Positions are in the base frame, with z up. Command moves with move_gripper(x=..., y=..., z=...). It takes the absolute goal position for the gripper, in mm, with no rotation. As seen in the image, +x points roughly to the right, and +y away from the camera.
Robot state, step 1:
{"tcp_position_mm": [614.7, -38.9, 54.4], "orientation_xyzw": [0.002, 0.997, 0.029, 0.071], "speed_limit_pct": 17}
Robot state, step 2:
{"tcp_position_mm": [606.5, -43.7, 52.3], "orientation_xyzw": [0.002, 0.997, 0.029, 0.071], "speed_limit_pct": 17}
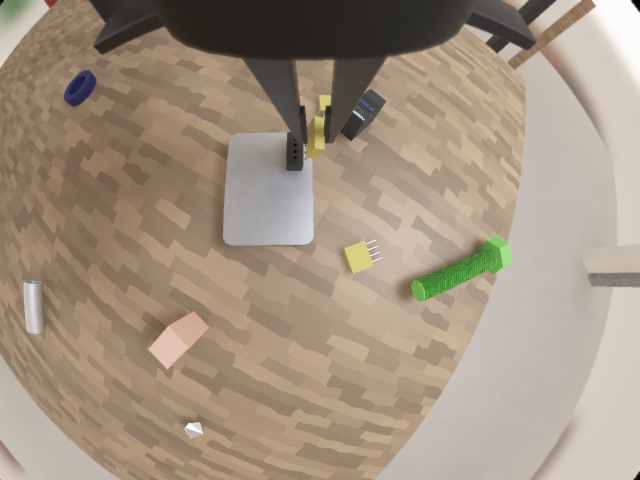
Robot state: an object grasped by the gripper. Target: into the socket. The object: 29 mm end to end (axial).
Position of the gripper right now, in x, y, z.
[606.5, -43.7, 52.3]
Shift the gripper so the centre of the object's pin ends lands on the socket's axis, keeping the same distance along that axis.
move_gripper(x=599.4, y=-39.6, z=52.3)
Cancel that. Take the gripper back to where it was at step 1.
move_gripper(x=614.7, y=-38.9, z=54.4)
